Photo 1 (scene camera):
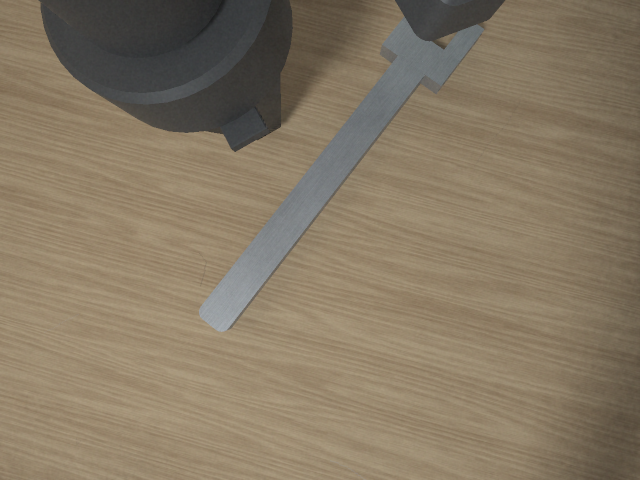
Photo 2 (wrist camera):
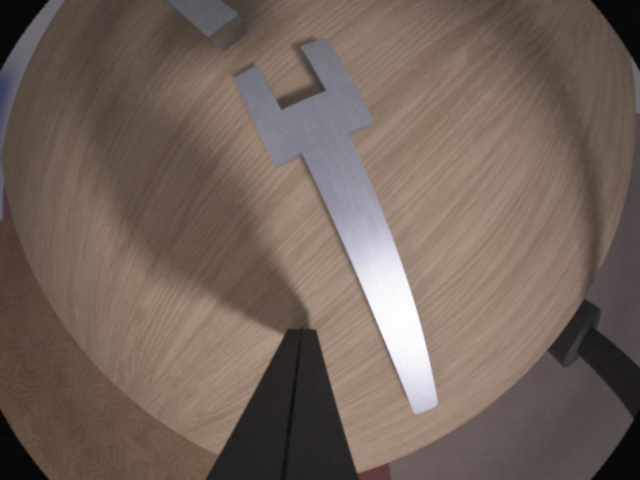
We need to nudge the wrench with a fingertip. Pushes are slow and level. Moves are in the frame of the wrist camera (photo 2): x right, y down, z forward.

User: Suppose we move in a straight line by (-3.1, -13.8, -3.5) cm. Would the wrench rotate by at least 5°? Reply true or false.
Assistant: false
